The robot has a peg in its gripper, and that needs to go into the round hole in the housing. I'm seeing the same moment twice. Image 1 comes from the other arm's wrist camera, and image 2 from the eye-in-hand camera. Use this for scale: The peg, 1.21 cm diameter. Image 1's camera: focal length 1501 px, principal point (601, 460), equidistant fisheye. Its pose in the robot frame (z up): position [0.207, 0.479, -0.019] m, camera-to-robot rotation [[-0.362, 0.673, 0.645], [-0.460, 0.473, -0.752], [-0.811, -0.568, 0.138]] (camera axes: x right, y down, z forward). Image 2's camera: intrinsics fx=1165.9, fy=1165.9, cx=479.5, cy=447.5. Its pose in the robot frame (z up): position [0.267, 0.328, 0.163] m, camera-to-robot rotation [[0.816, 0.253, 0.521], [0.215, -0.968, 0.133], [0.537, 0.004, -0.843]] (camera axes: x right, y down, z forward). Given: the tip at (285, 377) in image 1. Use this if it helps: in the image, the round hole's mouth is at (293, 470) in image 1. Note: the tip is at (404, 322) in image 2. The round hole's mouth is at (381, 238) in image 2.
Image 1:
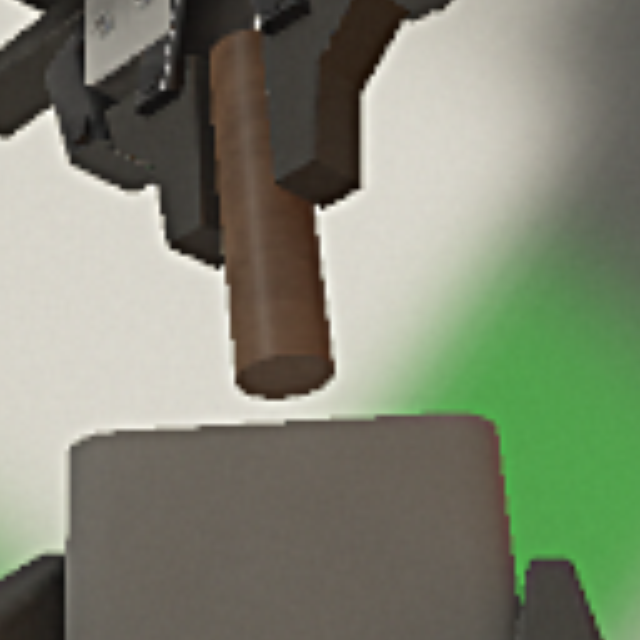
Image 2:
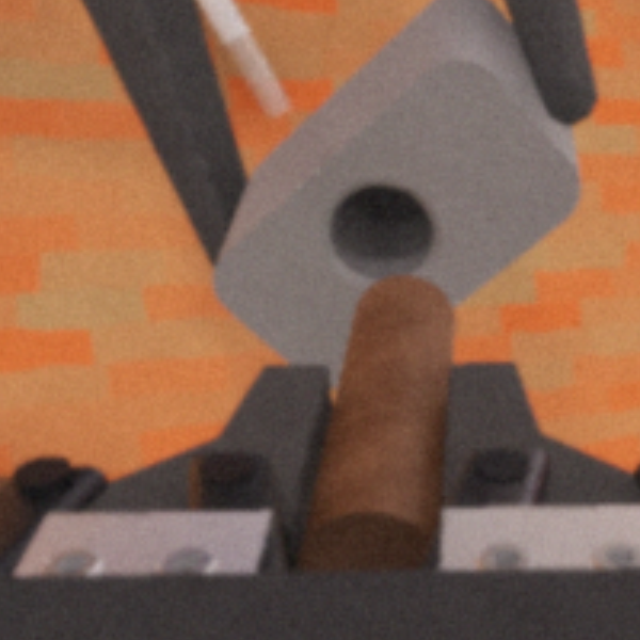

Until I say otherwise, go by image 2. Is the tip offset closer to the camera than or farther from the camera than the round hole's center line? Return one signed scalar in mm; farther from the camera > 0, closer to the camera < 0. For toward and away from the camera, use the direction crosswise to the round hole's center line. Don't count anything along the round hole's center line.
2.9
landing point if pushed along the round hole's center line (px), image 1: (290, 490)
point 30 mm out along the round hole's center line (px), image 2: (361, 365)
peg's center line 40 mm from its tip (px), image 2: (378, 513)
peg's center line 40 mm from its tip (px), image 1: (258, 107)
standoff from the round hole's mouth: 15.0 mm
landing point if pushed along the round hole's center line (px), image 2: (411, 263)
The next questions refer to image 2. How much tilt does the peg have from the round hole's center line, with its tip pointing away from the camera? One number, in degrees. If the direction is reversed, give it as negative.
5.2
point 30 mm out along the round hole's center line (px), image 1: (283, 249)
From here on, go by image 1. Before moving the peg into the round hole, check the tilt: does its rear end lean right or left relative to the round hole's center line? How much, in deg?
left, 3.6°
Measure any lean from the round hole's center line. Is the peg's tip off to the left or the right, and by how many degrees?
The right, 3.6°
